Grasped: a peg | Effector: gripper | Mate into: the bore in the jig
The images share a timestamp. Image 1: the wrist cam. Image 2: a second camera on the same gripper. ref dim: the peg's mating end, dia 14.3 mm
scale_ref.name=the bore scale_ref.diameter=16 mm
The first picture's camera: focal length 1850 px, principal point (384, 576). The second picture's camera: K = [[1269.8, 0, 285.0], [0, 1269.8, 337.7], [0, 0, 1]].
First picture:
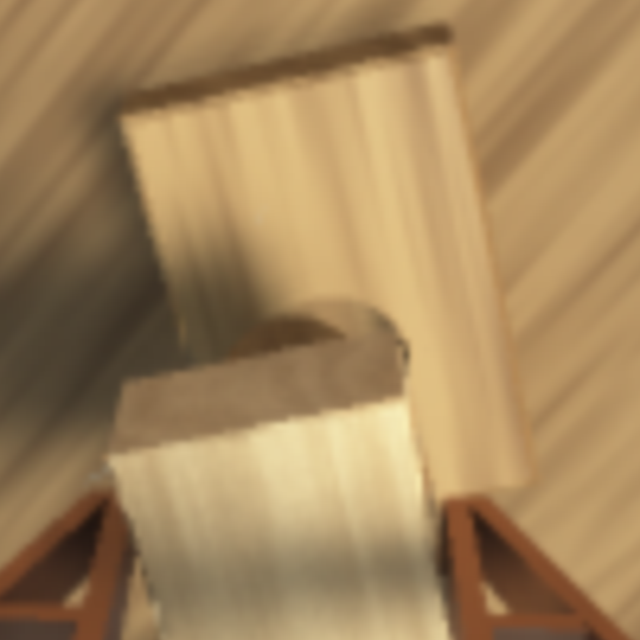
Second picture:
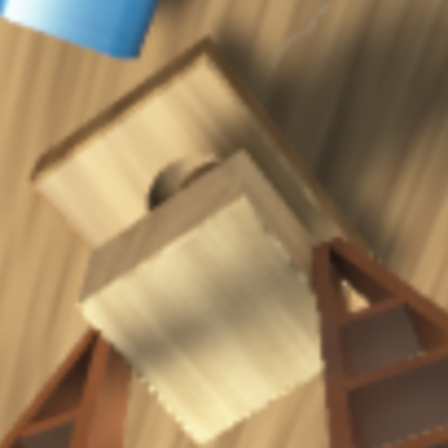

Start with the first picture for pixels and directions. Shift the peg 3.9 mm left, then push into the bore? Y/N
No. That move goes the wrong way. Shift the peg 3.9 mm right. Then slide it straight in.
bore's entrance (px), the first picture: (333, 370)
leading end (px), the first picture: (295, 382)
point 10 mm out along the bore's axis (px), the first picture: (334, 408)
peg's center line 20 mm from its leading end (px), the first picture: (292, 467)
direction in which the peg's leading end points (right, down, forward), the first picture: [-0.03, -0.48, 0.88]
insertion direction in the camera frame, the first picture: [-0.03, -0.47, 0.88]
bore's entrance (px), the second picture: (200, 205)
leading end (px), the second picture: (224, 205)
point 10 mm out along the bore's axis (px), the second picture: (198, 232)
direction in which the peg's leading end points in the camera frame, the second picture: [-0.03, -0.48, 0.88]
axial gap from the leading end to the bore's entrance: 3.5 mm
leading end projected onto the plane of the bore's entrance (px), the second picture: (224, 196)
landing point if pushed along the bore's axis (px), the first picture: (295, 369)
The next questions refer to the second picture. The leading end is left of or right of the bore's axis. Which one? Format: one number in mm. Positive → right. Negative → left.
3.5
